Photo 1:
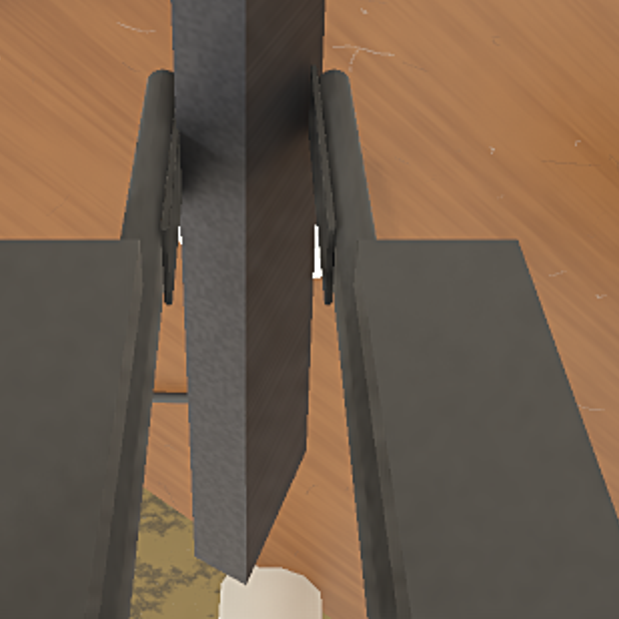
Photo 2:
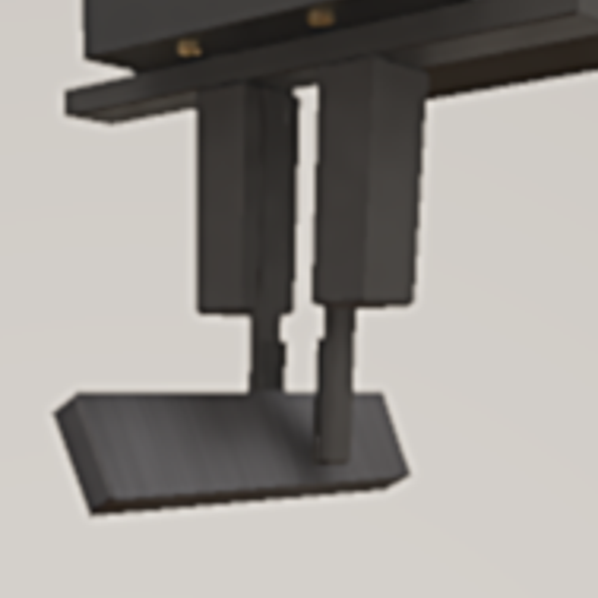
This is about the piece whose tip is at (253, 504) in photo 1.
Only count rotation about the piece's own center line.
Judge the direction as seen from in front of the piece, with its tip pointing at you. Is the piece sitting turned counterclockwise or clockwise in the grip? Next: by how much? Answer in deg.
Counterclockwise, 27°

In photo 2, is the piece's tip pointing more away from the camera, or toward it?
Toward

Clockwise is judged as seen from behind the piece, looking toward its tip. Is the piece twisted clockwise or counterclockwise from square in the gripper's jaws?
Clockwise
